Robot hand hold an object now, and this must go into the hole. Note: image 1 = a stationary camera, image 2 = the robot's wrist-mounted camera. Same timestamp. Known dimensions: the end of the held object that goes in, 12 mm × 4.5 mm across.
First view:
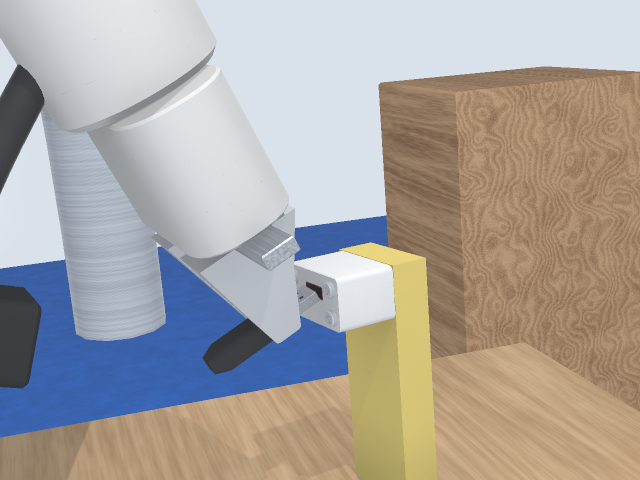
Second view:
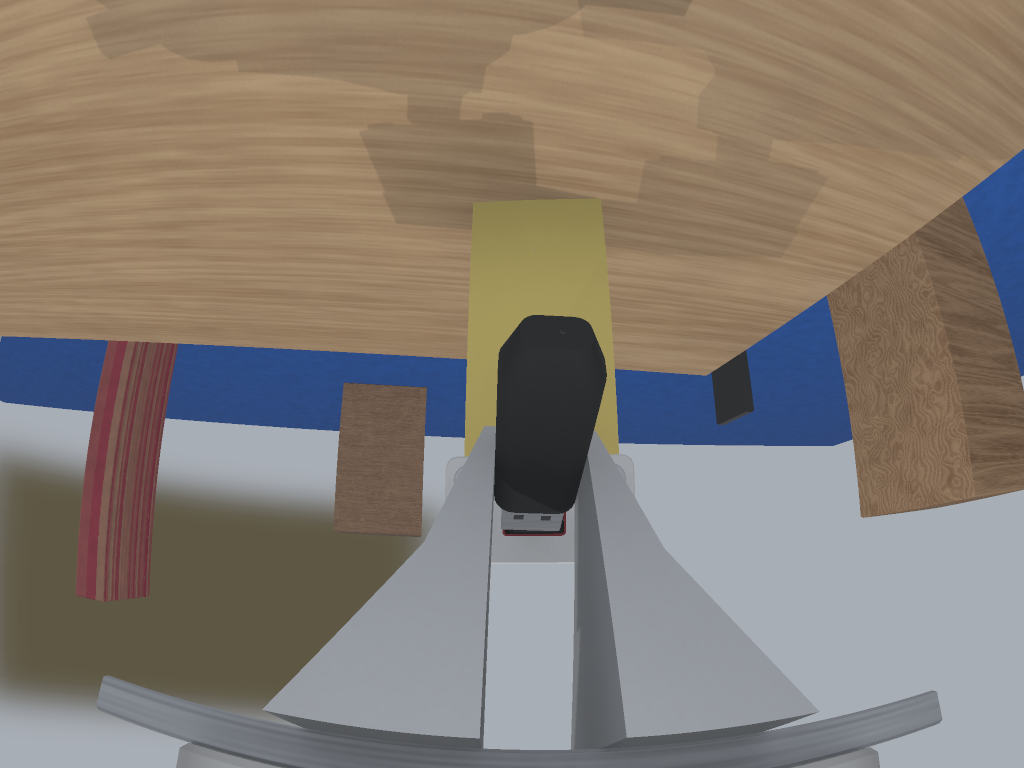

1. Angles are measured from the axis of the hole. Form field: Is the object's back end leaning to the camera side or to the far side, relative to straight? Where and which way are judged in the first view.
The back end leans 14° to the far side.
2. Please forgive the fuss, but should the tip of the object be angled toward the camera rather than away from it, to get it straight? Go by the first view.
No
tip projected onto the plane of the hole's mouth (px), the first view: (315, 291)
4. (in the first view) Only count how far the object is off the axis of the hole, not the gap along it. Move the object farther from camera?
Yes
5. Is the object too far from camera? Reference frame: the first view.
No
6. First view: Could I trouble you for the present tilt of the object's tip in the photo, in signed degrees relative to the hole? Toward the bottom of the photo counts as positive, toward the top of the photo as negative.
-21°
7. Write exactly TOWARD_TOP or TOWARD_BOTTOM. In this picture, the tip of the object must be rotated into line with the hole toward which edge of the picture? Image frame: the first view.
TOWARD_BOTTOM
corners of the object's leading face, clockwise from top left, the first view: (303, 284), (315, 291), (320, 300), (308, 292)
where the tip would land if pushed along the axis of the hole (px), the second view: (530, 521)
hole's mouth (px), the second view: (534, 522)
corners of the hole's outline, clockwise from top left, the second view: (504, 511), (563, 510), (563, 533), (504, 534)
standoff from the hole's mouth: 2 mm
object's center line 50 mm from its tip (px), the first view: (212, 363)
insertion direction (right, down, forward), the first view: [0.85, -0.18, 0.49]
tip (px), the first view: (312, 292)
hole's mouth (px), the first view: (314, 290)
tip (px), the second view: (530, 521)
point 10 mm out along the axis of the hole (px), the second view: (532, 519)
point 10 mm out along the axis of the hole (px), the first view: (293, 295)
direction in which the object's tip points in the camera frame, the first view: [0.79, -0.55, 0.26]
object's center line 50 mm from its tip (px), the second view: (555, 341)
